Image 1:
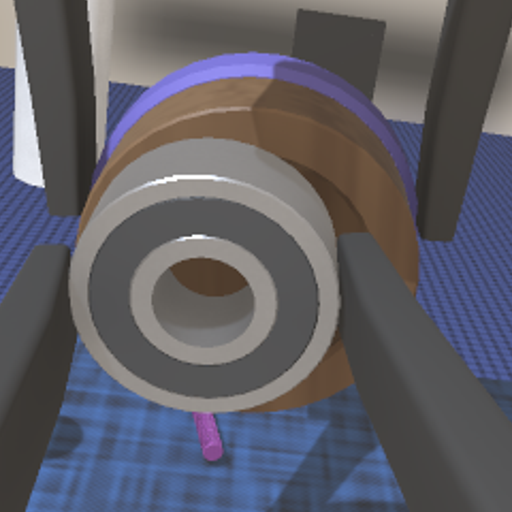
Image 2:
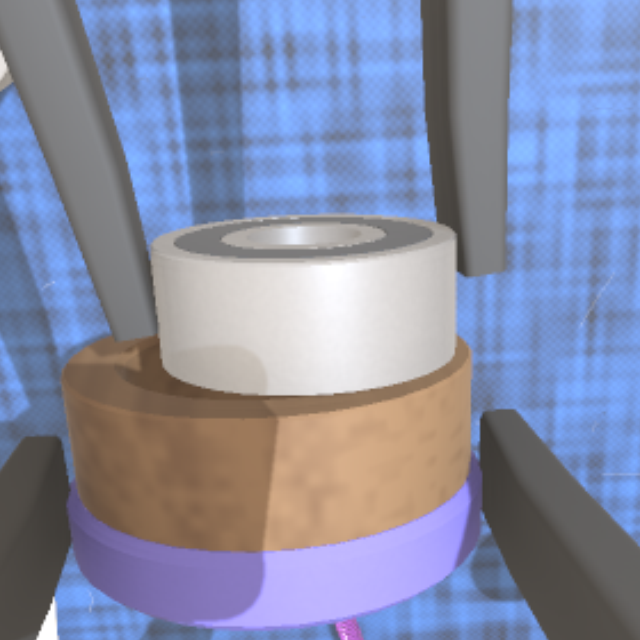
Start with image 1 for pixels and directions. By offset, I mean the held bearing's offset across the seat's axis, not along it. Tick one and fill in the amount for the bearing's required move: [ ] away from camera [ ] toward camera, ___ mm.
Away from camera, 2.5 mm
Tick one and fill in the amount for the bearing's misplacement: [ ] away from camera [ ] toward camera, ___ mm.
Toward camera, 2.5 mm
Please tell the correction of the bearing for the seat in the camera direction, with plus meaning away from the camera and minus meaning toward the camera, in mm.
+2.5 mm
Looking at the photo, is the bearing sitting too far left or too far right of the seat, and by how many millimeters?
Too far left, 5.1 mm
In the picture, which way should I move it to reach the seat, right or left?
right
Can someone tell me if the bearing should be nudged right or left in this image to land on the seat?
It should be nudged right.
